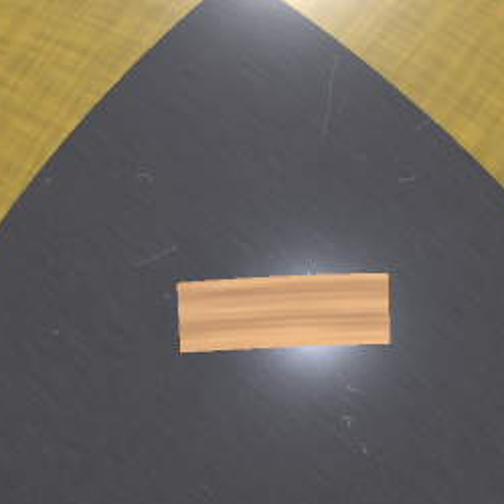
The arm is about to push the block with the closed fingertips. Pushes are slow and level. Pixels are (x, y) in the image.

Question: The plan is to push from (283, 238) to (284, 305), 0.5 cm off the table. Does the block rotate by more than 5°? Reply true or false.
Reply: false

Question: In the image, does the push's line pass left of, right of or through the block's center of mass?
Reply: Through it

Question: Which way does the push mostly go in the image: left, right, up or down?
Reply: down
